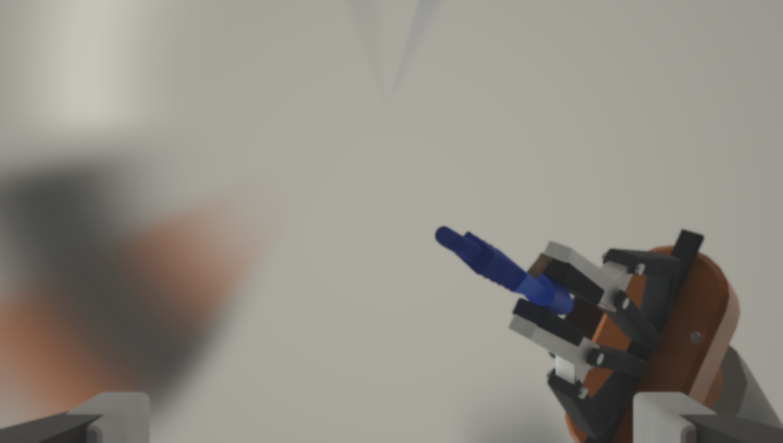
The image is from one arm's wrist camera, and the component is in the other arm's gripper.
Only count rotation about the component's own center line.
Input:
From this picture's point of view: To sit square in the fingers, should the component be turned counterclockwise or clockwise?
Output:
Counterclockwise

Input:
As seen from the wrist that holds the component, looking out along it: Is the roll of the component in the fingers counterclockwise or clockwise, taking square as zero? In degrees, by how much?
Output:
Counterclockwise, 16 deg
